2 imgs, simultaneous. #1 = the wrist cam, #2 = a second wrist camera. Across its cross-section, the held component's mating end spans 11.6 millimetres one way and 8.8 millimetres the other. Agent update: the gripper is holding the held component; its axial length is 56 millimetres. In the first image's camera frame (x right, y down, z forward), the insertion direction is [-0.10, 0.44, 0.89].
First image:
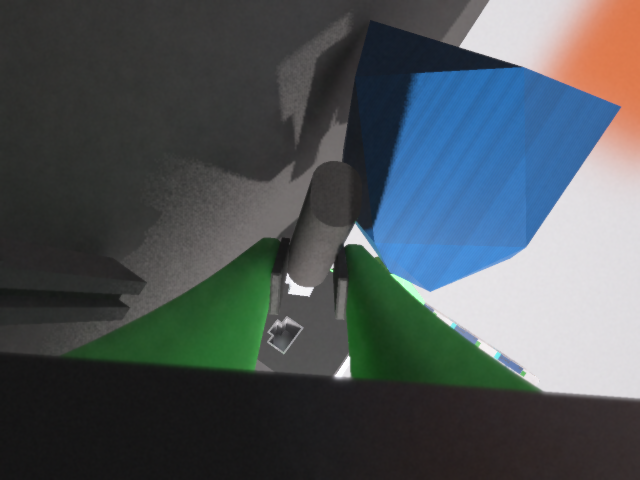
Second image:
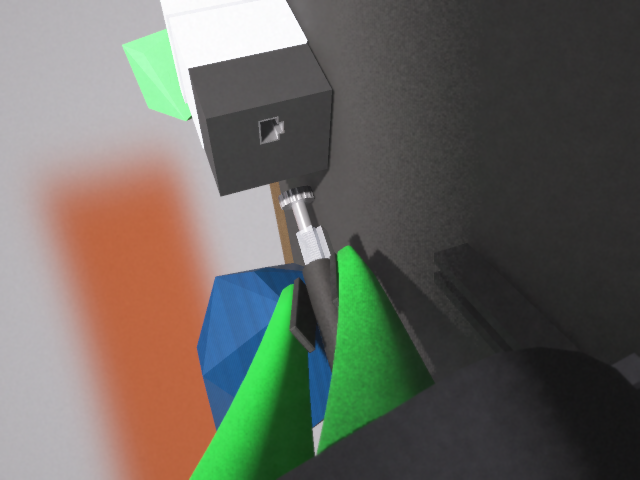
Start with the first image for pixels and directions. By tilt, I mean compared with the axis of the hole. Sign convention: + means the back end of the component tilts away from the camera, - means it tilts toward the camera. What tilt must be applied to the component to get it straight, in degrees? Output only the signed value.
+2
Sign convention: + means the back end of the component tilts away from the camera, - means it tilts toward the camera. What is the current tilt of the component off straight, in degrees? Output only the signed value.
-2
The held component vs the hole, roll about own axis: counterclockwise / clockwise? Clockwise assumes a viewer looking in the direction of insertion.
counterclockwise
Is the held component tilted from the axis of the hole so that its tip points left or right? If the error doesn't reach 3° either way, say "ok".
left
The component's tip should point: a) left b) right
b
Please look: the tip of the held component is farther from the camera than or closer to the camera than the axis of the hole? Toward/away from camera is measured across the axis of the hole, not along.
farther
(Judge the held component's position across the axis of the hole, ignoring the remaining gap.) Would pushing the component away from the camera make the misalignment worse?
Yes
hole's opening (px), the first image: (285, 334)
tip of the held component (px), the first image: (300, 277)
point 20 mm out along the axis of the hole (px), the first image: (288, 318)
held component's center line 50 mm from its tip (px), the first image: (331, 205)
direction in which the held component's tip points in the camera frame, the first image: [-0.18, 0.40, 0.90]
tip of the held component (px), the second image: (311, 234)
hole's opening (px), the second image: (269, 130)
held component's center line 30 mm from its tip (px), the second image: (333, 306)
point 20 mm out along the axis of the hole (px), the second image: (284, 166)
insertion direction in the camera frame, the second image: [-0.34, -0.79, 0.51]
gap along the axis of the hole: 51 mm
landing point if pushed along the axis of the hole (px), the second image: (269, 136)
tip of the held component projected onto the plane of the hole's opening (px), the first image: (290, 327)
